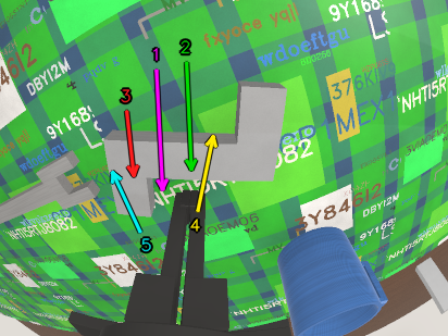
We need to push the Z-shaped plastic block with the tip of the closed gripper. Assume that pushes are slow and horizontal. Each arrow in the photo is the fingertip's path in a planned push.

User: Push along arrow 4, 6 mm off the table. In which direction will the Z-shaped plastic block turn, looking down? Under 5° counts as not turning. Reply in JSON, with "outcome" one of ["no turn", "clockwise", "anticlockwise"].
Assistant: {"outcome": "anticlockwise"}
